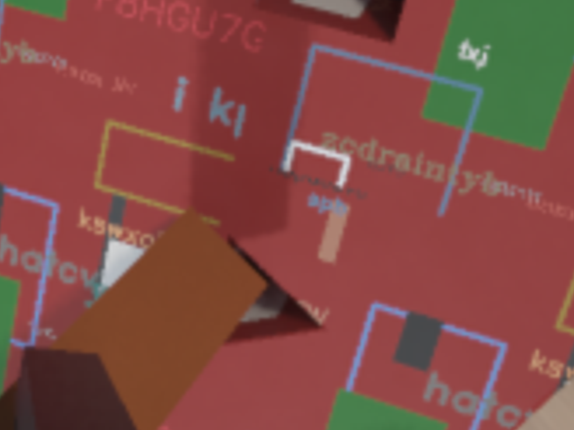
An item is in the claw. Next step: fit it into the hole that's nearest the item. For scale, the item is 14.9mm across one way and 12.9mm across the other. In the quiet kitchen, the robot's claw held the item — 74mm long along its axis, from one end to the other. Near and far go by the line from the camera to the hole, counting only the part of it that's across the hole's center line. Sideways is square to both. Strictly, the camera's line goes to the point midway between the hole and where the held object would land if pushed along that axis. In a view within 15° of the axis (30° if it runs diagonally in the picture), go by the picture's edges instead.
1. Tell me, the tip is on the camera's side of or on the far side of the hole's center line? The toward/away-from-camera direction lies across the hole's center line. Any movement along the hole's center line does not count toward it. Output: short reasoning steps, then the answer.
Tip at (210, 261), hole at (250, 304)
Gap along the axis ≈ 5.1 mm
Pushed straight in, it lands at (219, 247)
Its miss has a component of 33.6 px towards the camera
Scale that way ≈ 6.27 px/mm
Offset = 33.6 / 6.27 = 5.4 mm
Final answer: Camera's side

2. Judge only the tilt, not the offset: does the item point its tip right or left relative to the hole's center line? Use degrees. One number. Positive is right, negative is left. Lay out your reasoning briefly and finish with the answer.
Tip at (210, 261)
30 mm back along its center line: (129, 354)
If it were straight, that would be at (143, 361)
The difference has a component of 16.0 px left
At about 8.44 px/mm, that's 16.0 / 8.44 = 1.9 mm
Its back end leans asin(1.9 / 30) = 4° that way, so its tip points right
Final answer: +4

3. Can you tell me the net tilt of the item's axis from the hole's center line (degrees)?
4 degrees
